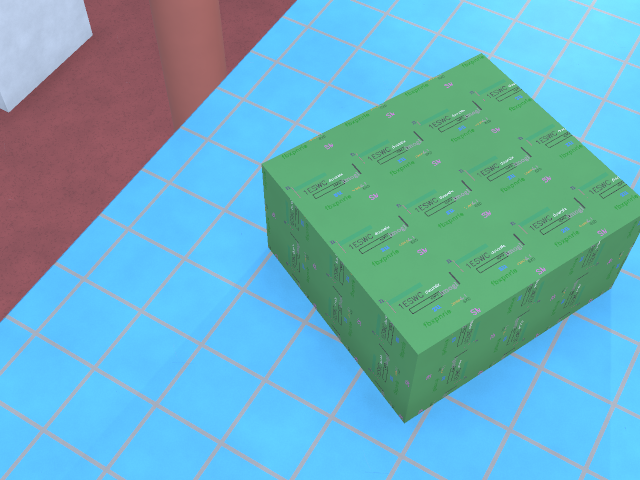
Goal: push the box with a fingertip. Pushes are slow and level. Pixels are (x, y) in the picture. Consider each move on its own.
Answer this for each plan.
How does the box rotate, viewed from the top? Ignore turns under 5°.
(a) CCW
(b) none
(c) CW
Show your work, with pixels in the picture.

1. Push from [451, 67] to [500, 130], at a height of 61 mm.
Center of mass: [444, 229]
Looking along the push, its line passes 77 mm left of the center of mass.
Pushing on the left turns it clockwise.
Answer: c

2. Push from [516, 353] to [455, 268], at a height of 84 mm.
Center of mass: [444, 229]
Looking along the push, its line passes 28 mm left of the center of mass.
Pushing on the left turns it clockwise.
Answer: c
